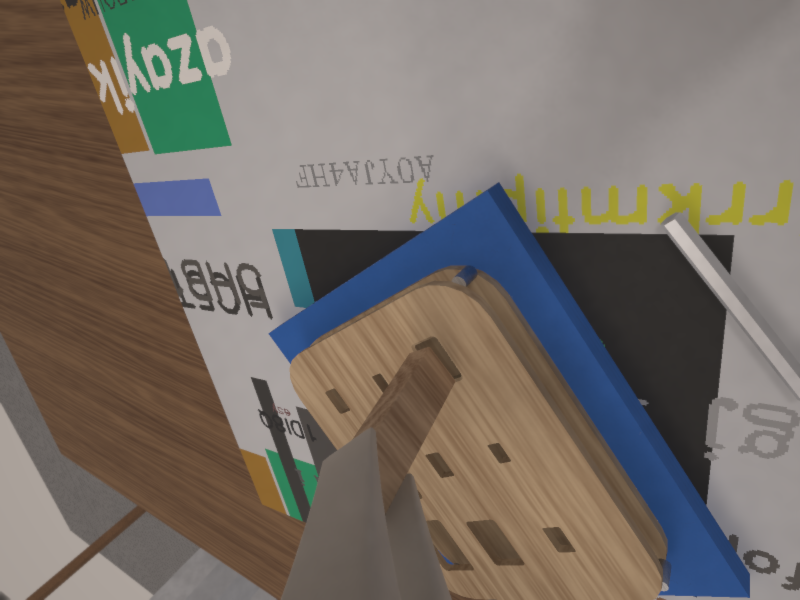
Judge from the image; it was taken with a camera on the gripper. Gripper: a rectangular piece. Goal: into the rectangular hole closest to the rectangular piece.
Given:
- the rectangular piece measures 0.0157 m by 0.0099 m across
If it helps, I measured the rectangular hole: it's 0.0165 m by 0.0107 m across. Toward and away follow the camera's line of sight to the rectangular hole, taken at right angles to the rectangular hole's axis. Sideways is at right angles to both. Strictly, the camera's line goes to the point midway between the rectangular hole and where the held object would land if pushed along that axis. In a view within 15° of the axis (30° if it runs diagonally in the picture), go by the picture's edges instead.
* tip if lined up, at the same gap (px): [433, 366]
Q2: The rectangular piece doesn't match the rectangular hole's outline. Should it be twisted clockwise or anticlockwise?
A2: anticlockwise
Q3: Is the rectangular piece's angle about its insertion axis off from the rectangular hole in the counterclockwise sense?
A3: No.
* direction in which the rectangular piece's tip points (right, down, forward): [0.43, -0.55, 0.71]
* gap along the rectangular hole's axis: 2.5 mm
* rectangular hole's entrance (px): [436, 362]
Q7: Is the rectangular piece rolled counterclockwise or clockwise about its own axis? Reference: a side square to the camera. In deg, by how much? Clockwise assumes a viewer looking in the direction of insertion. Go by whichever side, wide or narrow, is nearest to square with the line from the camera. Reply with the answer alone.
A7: 30.7° clockwise
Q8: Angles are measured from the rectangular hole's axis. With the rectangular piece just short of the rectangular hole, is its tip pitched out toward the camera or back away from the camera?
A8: Out toward the camera
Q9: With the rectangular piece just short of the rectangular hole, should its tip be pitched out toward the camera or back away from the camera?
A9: Back away from the camera
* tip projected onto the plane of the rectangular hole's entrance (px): [436, 362]
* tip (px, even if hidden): [433, 366]
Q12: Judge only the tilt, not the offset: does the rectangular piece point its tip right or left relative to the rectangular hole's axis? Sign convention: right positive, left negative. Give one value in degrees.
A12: -7.1
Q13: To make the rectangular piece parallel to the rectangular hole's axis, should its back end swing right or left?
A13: left
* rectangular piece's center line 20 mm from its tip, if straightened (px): [403, 401]
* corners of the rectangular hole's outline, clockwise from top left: [412, 347], [434, 337], [461, 377], [439, 385]
